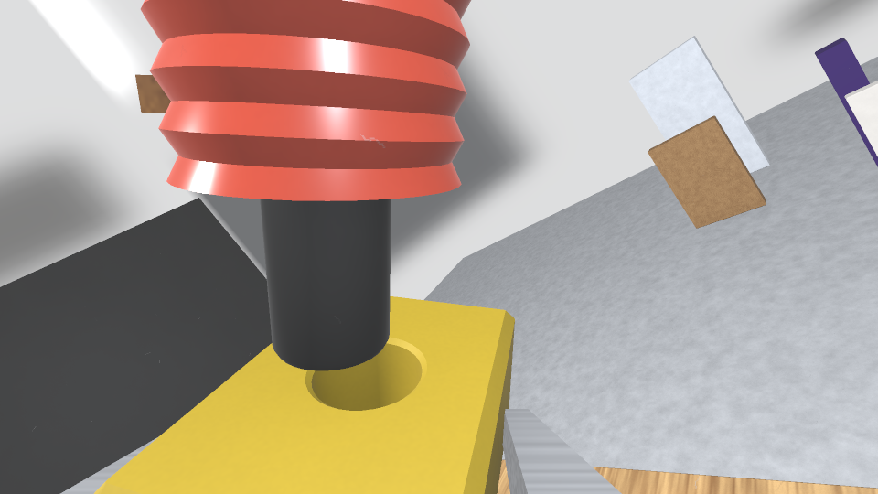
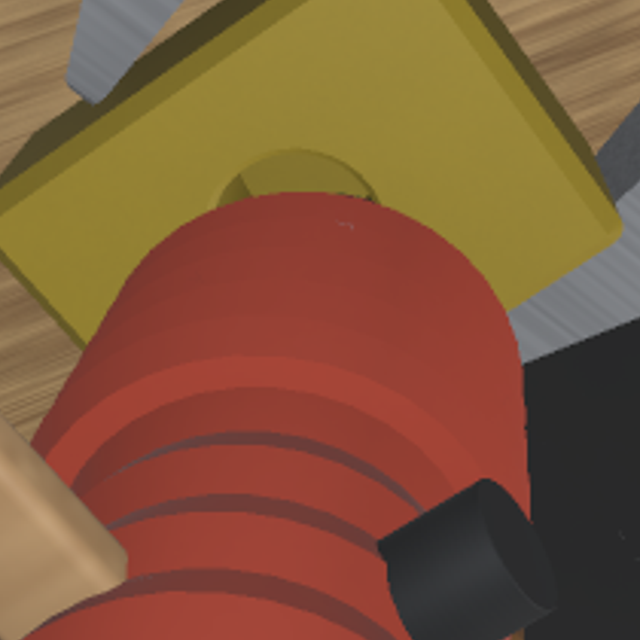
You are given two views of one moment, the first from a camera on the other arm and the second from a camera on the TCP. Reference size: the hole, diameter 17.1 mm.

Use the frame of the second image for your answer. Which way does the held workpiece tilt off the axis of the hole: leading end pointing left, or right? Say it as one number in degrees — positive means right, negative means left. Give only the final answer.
+4
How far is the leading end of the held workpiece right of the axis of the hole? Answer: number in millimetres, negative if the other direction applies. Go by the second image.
+5
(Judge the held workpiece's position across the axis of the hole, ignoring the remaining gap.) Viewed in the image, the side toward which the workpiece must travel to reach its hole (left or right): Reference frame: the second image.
Left
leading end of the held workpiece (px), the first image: [333, 339]
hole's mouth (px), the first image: [367, 368]
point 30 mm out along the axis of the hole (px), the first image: [354, 176]
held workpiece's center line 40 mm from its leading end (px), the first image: [322, 36]
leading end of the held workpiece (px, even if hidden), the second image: [340, 268]
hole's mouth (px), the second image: [295, 234]
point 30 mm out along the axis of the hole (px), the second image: [269, 379]
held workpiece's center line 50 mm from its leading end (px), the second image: [260, 600]
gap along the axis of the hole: 7 mm
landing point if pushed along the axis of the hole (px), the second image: [342, 241]
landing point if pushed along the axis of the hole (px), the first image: [337, 377]
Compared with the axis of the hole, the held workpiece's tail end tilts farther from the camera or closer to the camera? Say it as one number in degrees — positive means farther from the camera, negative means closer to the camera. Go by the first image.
+1
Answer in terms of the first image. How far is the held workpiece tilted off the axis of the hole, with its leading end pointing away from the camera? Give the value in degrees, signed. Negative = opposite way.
-1
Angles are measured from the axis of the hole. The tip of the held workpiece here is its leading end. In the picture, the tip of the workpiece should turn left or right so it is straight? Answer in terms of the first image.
right
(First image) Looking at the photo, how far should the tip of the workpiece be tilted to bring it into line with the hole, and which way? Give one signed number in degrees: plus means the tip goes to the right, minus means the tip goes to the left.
3°
